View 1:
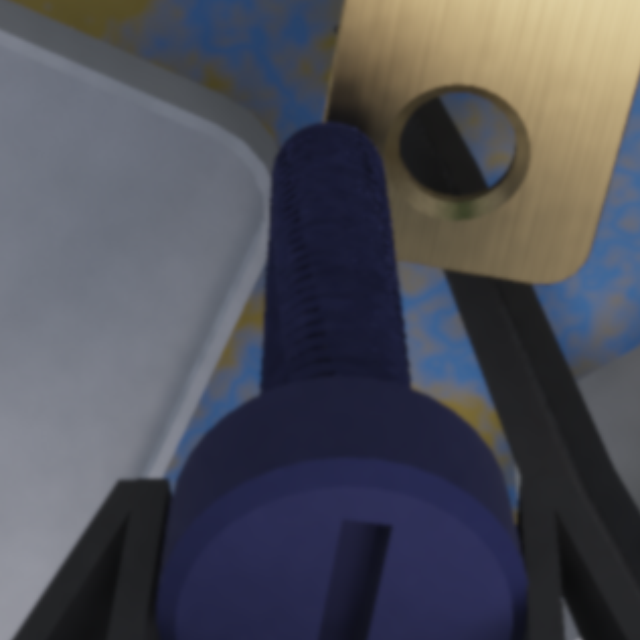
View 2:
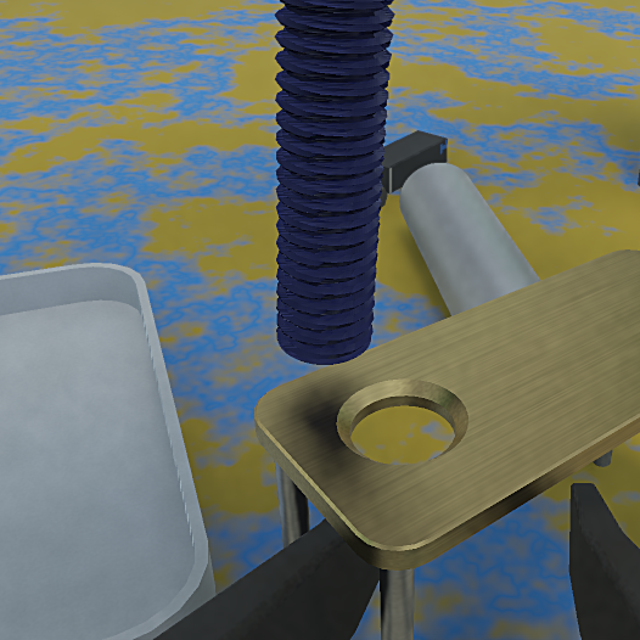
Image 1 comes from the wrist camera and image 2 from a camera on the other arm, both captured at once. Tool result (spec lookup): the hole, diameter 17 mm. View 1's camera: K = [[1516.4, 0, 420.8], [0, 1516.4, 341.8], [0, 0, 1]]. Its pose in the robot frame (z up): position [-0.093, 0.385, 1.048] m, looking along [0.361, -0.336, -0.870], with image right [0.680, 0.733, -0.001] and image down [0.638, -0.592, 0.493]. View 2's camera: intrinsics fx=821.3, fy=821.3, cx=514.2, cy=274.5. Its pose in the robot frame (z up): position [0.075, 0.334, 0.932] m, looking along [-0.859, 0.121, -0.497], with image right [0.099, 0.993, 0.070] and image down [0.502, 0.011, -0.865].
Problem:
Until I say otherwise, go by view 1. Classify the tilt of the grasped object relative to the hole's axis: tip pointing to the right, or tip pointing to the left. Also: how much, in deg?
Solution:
4 degrees left

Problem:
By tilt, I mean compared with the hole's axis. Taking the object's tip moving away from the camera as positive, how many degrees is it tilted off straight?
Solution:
2°

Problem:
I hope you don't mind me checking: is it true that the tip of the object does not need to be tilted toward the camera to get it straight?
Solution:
No
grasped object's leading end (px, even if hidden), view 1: (328, 173)
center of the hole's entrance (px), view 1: (457, 153)
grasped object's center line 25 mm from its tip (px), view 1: (331, 246)
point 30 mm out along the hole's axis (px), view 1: (462, 245)
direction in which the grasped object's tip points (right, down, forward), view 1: [-0.07, -0.46, 0.88]
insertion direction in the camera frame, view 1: [0.00, -0.49, 0.87]
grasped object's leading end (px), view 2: (324, 338)
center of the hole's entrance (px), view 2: (403, 419)
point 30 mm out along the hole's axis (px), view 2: (403, 255)
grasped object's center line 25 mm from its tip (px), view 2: (329, 205)
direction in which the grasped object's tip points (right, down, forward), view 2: [-0.14, 0.85, 0.51]
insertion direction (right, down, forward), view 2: [-0.07, 0.86, 0.50]
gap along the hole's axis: 7.1 mm
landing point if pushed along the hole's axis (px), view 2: (326, 372)
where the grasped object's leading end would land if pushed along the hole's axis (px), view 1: (331, 153)

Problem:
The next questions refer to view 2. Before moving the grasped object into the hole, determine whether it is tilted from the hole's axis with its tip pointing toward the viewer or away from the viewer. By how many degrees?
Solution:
2 degrees away

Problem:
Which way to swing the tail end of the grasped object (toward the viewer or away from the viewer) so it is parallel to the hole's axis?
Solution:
away
